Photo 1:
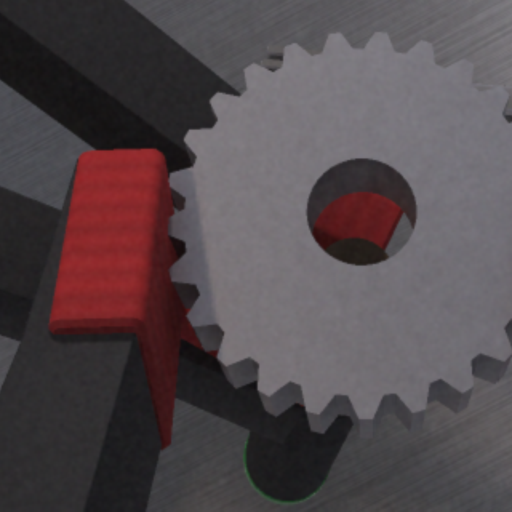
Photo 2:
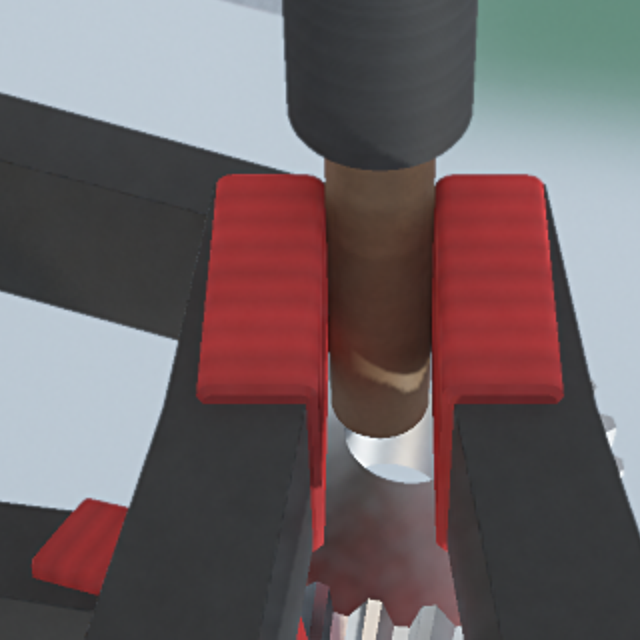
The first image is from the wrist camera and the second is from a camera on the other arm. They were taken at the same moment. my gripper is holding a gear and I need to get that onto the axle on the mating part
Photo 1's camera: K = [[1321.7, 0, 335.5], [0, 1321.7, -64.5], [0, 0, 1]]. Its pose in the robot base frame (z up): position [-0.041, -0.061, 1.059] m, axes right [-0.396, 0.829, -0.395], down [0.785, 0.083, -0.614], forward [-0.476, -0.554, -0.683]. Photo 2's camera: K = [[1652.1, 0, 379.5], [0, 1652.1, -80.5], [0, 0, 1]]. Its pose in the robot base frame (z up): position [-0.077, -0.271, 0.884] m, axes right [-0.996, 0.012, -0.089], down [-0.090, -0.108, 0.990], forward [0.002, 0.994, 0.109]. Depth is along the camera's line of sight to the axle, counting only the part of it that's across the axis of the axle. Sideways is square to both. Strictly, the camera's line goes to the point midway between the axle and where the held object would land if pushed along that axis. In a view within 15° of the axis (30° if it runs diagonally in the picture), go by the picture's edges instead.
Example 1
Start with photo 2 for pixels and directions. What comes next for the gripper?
Tilt the gear's rear end 6° to the right and 6° further from the camera, pivoting on its leading end. Move the gear 2 mm to the left and 1 mm further from the camera. Then slide it straight on.
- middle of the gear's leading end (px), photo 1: (362, 241)
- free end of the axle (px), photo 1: (355, 276)
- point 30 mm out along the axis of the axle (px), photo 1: (398, 163)
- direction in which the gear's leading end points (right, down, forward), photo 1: [0.03, 0.50, 0.87]
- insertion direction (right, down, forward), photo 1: [-0.11, 0.54, 0.83]
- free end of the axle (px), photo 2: (379, 396)
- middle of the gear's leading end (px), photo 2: (405, 433)
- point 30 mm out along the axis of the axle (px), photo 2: (379, 589)
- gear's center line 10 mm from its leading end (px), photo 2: (392, 509)
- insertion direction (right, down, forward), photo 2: [0.00, -0.80, -0.60]
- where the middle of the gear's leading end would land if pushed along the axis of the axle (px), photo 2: (405, 404)
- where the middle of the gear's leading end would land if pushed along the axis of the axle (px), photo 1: (357, 255)
